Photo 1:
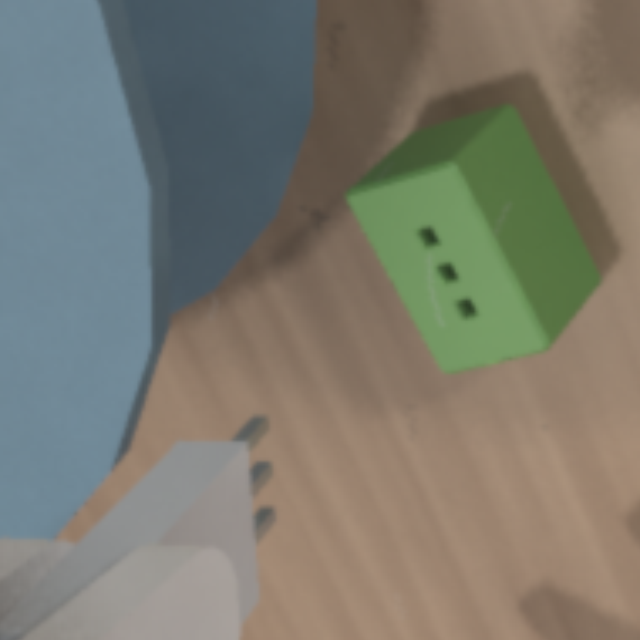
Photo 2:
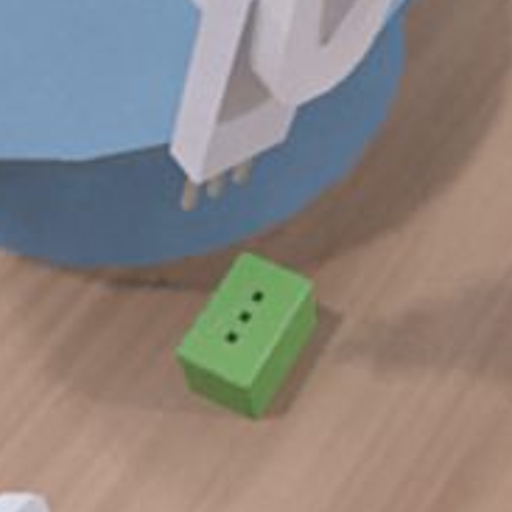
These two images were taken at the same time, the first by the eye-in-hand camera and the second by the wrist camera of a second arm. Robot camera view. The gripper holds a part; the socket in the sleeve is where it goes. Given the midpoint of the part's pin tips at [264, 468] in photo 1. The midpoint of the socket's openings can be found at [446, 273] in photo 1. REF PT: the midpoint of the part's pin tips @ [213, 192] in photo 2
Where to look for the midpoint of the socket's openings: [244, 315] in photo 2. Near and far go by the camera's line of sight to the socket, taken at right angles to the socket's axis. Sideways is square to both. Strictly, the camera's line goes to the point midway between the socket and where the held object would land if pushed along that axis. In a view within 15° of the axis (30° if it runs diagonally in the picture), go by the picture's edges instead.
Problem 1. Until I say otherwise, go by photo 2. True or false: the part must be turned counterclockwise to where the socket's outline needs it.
True
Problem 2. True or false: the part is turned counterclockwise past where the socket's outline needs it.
False
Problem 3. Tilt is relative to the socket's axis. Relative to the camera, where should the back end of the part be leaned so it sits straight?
Away from the camera
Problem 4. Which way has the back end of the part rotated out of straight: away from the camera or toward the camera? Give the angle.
Toward the camera, 7°
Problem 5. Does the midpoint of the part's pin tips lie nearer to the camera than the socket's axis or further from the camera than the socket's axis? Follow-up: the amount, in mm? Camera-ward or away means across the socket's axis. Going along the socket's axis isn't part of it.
further, 0.1 mm
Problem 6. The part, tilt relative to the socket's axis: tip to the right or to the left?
left
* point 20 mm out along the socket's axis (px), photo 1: [325, 403]
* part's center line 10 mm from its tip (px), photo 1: [215, 527]
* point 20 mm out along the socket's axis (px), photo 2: [223, 235]
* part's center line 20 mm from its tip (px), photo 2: [249, 78]
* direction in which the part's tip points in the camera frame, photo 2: [-0.32, 0.41, 0.85]
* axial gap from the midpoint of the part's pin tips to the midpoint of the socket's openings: 28.6 mm
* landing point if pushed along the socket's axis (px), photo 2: [244, 315]
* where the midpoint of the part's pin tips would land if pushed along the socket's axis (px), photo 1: [445, 273]
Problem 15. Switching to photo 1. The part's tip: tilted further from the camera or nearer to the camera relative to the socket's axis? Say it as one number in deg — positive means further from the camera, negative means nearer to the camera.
18
